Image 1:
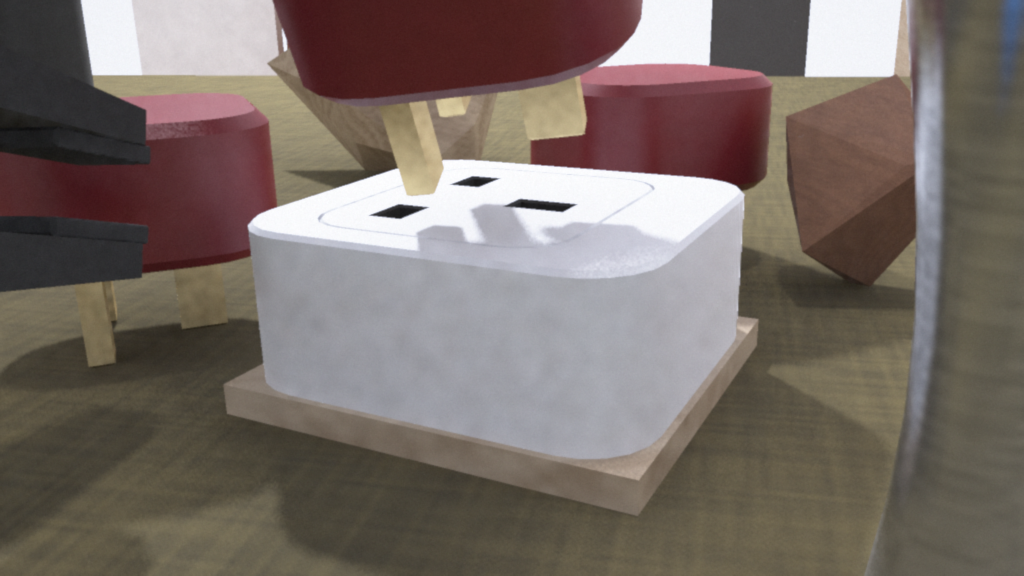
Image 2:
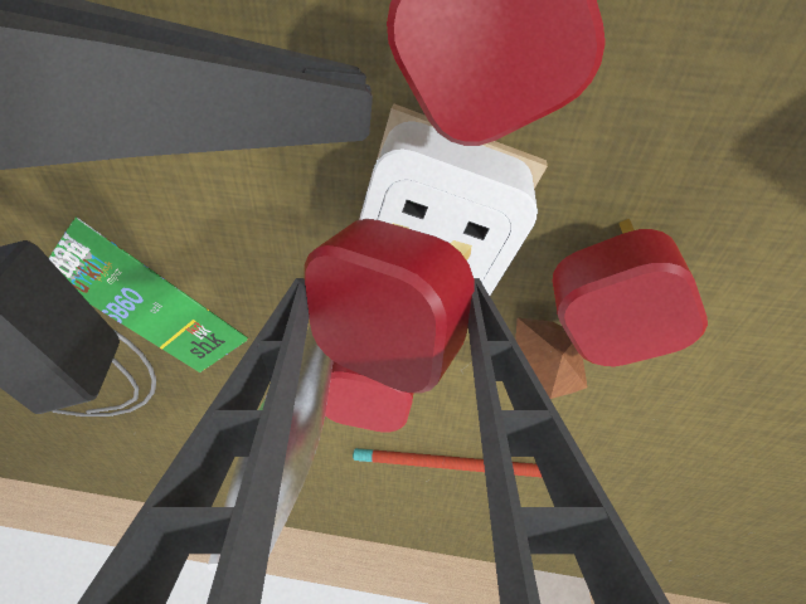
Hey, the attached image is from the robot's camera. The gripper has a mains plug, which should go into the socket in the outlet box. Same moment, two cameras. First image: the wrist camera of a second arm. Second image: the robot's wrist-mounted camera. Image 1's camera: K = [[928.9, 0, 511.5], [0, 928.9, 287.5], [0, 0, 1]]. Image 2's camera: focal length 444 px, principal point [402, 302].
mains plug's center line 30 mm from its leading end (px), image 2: [384, 309]
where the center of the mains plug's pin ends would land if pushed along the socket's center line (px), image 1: [507, 203]
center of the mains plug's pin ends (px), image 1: [506, 137]

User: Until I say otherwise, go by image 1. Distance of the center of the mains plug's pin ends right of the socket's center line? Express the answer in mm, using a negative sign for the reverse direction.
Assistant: 2

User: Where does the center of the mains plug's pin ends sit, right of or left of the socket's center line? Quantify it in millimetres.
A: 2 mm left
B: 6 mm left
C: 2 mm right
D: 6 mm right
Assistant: C
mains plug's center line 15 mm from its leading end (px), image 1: [484, 38]
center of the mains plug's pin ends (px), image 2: [429, 263]

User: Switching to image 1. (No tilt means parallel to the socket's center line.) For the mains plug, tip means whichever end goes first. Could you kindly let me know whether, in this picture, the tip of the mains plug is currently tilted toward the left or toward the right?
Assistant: The tip is tilted toward the right.

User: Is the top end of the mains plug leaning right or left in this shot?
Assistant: Left.

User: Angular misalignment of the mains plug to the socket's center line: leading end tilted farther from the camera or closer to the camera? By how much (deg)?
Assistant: farther, 19°

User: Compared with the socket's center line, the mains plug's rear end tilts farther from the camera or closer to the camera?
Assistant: closer

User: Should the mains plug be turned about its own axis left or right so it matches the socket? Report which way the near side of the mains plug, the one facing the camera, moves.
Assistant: left

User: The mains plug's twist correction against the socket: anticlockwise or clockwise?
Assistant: The twist correction is clockwise.
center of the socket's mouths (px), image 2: [436, 241]
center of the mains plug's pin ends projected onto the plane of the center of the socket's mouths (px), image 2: [431, 246]

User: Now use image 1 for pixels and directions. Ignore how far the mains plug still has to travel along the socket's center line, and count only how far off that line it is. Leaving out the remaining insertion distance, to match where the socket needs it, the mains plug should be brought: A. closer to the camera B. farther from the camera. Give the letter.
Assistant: B
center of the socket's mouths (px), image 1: [494, 200]
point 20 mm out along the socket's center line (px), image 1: [491, 62]
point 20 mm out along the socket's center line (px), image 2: [430, 278]

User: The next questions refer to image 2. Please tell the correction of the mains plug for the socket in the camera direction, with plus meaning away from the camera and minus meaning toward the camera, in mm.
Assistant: -2 mm

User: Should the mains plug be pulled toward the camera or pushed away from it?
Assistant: pulled
